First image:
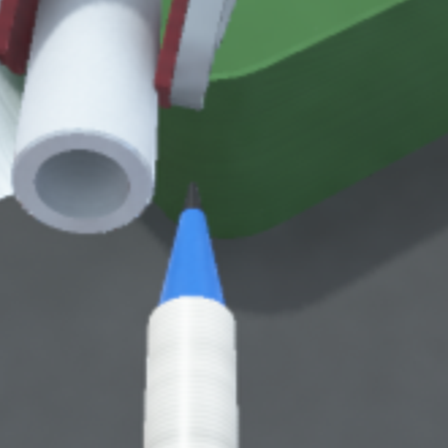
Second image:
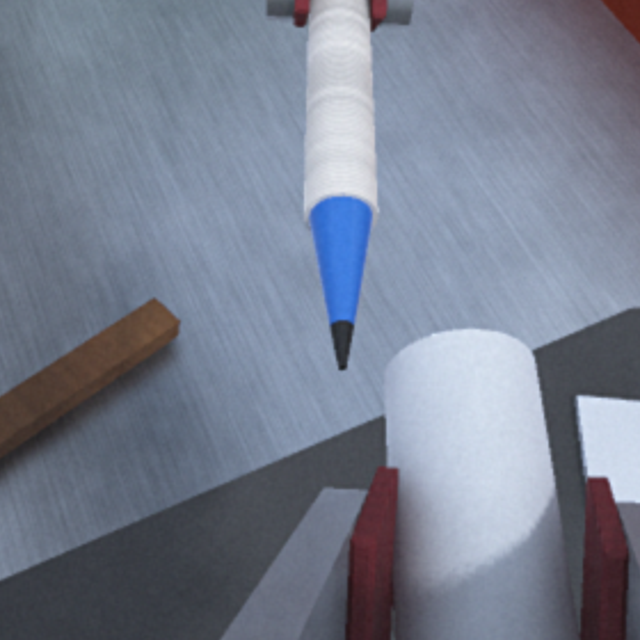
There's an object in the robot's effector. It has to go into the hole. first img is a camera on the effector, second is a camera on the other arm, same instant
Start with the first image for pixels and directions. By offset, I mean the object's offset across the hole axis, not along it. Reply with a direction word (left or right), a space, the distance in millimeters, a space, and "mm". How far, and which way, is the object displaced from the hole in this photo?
right 12.3 mm
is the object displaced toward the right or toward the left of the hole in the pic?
toward the right
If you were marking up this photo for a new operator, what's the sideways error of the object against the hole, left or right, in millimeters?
Right, 12.3 mm
